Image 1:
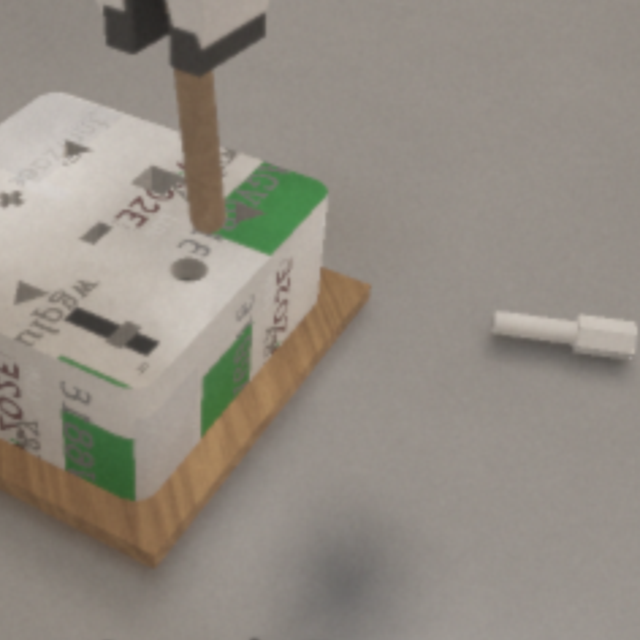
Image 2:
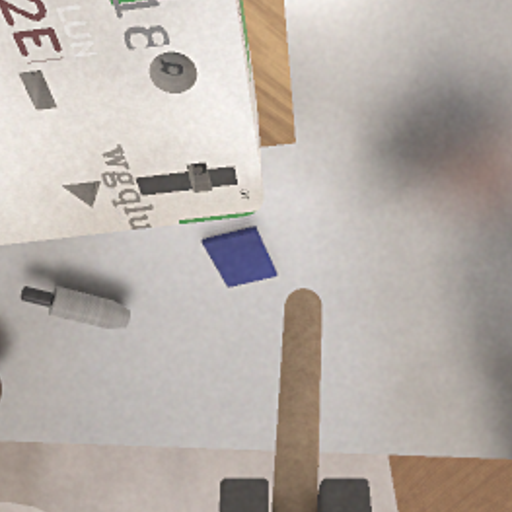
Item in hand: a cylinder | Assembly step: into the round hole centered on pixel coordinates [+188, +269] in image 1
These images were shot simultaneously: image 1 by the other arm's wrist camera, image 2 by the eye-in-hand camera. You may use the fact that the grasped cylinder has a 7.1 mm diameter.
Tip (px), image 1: [209, 230]
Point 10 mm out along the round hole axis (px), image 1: [189, 235]
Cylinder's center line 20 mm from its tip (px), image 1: [200, 140]
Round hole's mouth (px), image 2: [173, 73]
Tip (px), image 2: [303, 292]
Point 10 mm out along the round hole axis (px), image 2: [172, 106]
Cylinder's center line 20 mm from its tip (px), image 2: [299, 384]
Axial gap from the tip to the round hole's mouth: 3.6 cm
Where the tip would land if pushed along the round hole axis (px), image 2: [289, 163]
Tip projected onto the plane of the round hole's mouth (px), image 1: [205, 365]
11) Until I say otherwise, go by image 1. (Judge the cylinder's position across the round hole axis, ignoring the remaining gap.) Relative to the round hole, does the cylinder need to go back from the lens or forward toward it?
Back from the lens, 33 mm.
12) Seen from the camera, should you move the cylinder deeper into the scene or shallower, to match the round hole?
Deeper
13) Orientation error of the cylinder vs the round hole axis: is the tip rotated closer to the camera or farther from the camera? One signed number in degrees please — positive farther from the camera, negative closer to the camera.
-4
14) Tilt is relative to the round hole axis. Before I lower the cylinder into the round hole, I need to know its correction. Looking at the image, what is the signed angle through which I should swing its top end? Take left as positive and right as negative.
-6°
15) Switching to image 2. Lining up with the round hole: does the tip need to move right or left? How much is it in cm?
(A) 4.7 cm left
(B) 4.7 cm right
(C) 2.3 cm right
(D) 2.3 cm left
D
